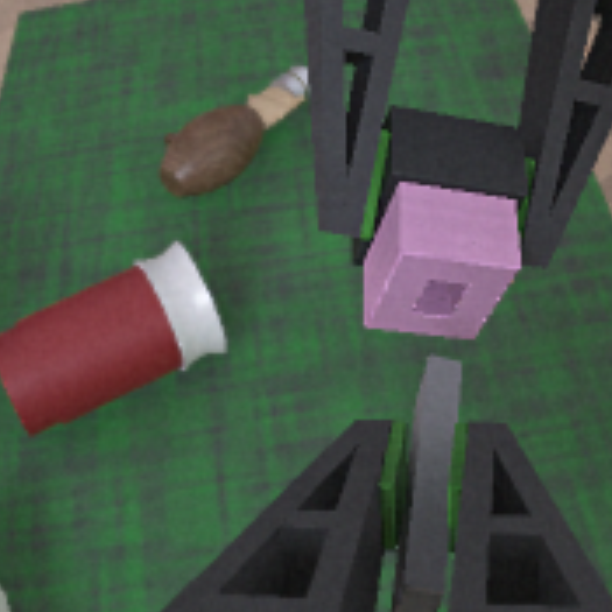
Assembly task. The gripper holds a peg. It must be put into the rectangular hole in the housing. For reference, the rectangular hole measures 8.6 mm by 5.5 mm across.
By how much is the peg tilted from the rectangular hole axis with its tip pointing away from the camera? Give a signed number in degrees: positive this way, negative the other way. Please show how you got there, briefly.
If it were straight, the peg would be seen about 62° from end-on
It's seen about 38° from end-on
Its tail end leans 62 - 38 = 24° closer to the camera, so its tip points farther from the camera
Answer: 24
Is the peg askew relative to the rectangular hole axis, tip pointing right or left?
Right
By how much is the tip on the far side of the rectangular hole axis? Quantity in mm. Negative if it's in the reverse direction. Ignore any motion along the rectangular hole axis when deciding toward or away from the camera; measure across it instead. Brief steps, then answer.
Tip at [439, 378], rectangular hole at [440, 300]
Gap along the axis ≈ 11.2 mm
Pushed straight in, it lands at [435, 307]
Its miss has a component of 7.1 px farther from the camera
Scale that way ≈ 3.81 px/mm
Offset = 7.1 / 3.81 = 1.9 mm
Answer: 1.9
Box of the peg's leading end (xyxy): [416, 353, 462, 404]
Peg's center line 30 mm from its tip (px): [422, 541]
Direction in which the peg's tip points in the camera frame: [-0.03, -0.55, 0.83]
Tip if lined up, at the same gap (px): [444, 372]
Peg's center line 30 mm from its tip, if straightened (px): [453, 596]
